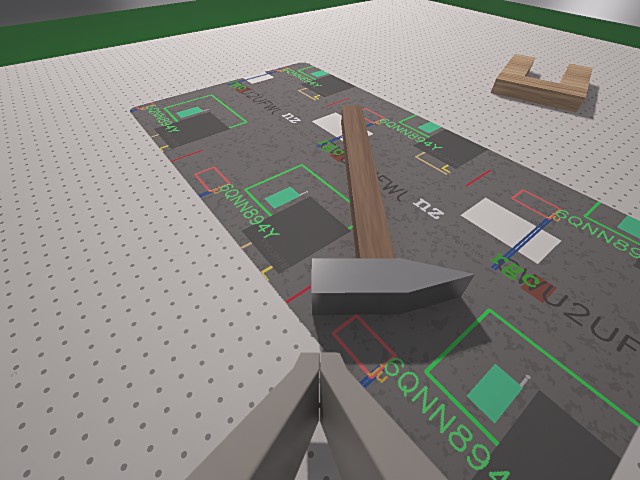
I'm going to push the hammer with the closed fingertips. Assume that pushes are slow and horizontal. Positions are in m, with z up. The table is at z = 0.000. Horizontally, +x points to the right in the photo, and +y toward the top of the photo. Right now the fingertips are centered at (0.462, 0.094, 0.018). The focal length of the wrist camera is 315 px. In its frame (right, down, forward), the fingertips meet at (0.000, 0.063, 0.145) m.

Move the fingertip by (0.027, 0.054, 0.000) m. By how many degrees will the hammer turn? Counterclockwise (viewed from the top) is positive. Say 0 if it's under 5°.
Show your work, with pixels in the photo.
The push goes from (319, 376) to (366, 280).
In the photo, it goes mostly up.
The center of mass is at (372, 265). Projected to the push's height, it's at (373, 258).
The push's line passes through the center of mass.
Pushing up, through the center of mass, slides it with almost no turn.
Answer: 0

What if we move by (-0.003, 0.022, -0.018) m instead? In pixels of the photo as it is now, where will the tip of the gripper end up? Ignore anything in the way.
(314, 346)
